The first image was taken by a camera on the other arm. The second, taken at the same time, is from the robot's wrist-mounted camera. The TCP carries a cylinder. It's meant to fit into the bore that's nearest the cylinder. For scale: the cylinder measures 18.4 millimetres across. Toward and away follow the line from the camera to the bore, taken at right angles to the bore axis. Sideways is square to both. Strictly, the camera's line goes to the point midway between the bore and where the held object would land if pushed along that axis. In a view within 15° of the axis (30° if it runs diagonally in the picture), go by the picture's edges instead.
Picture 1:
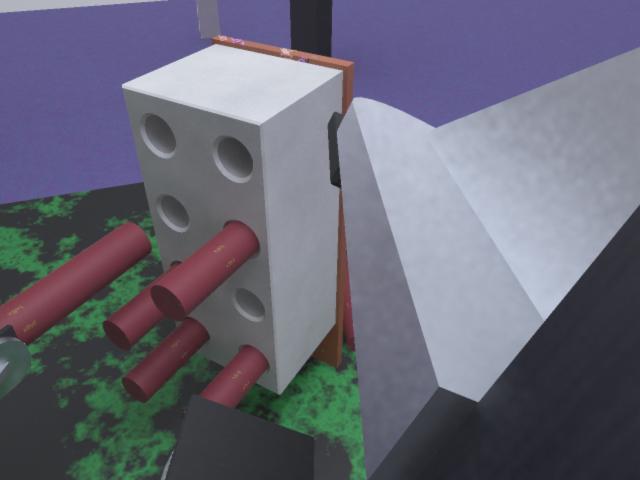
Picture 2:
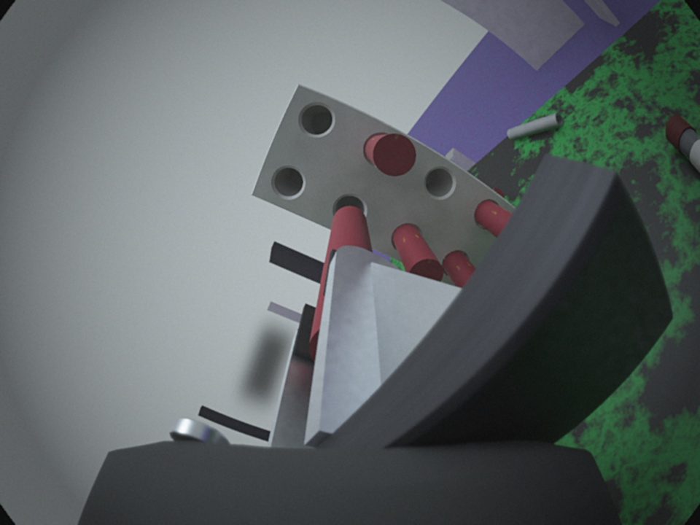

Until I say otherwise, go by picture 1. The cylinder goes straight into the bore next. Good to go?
Yes. It's lined up and straight, so push it straight in.
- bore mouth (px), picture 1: (172, 213)
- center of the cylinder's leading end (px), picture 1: (136, 238)
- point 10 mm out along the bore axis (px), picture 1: (158, 223)
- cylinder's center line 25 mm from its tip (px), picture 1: (94, 268)
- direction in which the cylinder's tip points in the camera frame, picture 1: [0.50, -0.52, 0.69]
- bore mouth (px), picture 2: (349, 210)
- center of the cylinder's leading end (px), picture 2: (349, 222)
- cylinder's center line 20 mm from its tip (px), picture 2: (349, 235)
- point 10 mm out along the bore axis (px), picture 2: (349, 215)
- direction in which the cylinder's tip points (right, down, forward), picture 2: [0.00, -0.45, 0.90]
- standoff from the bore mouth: 24.4 mm
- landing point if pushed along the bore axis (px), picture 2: (349, 210)
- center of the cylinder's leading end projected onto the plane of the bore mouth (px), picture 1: (172, 213)
